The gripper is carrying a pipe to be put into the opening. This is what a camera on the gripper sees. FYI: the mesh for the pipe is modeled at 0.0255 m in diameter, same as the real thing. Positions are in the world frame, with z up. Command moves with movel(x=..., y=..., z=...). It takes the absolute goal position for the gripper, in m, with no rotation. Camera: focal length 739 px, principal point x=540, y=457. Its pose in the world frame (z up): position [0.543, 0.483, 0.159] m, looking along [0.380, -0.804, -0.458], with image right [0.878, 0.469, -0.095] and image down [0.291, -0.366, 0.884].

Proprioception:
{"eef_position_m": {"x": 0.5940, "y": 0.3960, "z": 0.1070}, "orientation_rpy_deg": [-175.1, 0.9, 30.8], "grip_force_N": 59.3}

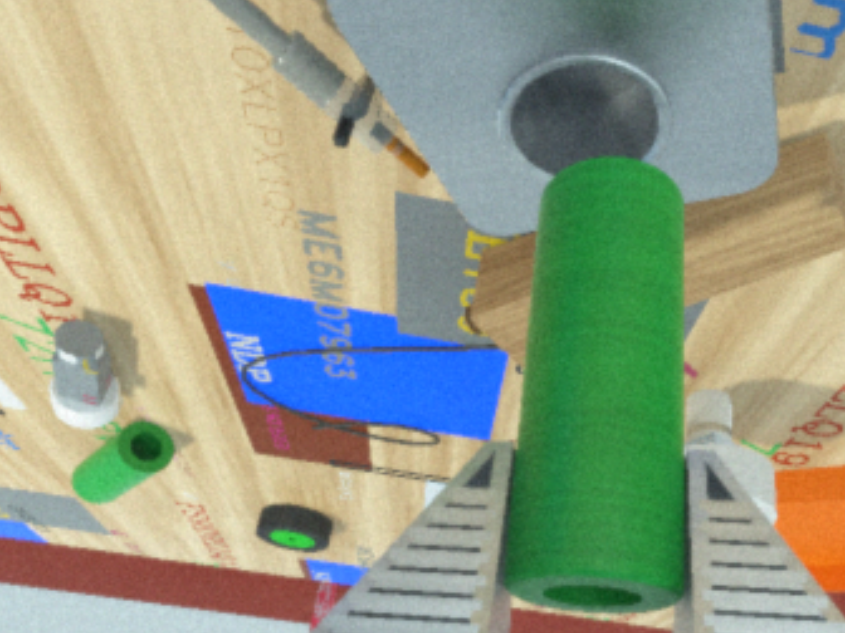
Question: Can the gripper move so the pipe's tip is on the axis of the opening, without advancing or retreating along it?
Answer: movel(x=0.5903, y=0.3914, z=0.1069)
